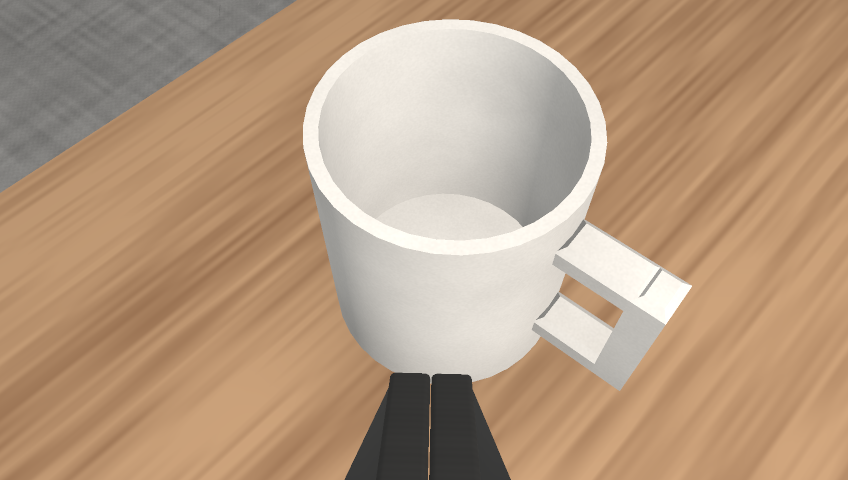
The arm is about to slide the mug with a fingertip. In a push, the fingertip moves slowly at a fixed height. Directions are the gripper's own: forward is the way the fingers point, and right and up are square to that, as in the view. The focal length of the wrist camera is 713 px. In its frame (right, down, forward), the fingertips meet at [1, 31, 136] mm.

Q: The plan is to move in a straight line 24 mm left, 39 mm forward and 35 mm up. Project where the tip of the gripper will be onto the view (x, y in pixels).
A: [330, 175]

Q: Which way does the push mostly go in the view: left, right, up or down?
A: up

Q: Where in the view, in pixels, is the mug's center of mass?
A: [466, 237]

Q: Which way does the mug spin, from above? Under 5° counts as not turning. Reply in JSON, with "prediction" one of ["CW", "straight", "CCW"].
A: {"prediction": "CW"}
